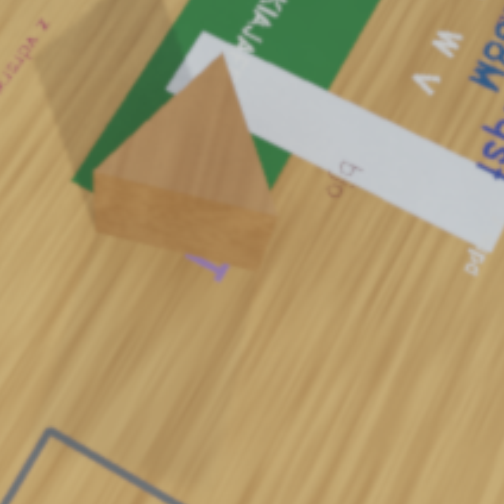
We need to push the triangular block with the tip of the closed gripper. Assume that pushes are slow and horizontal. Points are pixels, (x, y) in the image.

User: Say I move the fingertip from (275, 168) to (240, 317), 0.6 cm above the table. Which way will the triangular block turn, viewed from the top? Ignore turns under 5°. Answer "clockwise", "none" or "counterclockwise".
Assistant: clockwise

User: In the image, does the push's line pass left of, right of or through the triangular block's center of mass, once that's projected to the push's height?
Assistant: Right of it

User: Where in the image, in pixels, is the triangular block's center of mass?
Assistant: (192, 177)

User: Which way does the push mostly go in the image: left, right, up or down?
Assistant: down
